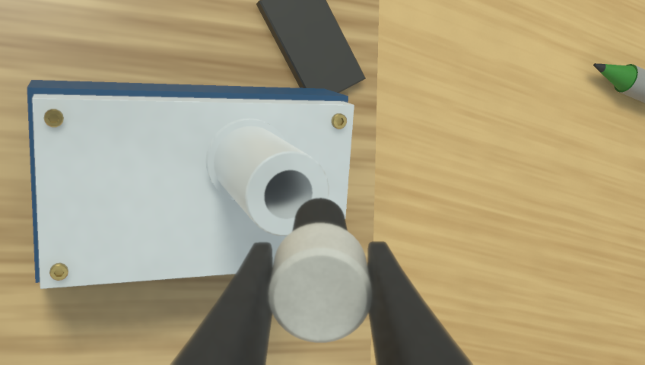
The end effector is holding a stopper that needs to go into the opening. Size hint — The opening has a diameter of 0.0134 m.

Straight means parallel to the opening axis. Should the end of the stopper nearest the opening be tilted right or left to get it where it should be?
left
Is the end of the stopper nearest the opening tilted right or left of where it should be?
right
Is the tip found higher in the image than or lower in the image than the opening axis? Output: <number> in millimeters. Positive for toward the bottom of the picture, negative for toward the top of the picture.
1.2
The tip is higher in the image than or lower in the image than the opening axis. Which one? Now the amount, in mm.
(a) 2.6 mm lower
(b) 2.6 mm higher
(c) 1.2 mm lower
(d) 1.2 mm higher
c
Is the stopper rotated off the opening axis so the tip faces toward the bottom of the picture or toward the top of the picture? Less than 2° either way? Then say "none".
none
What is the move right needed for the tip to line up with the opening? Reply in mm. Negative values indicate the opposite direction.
-1.0
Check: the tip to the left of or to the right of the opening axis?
Right
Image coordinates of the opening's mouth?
(288, 194)
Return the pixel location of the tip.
(319, 222)
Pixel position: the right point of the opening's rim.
(312, 192)
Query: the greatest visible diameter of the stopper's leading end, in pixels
51
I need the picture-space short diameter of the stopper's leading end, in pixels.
48
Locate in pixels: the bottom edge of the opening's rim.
(288, 218)
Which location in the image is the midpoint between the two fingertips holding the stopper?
(320, 273)
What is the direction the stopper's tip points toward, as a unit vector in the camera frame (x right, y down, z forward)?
[-0.01, -0.27, 0.96]
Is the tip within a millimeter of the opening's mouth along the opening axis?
No
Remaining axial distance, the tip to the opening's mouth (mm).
21.0 mm
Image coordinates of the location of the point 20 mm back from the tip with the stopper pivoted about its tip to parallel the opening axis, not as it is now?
(353, 250)
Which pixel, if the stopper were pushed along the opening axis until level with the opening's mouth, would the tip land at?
(292, 198)
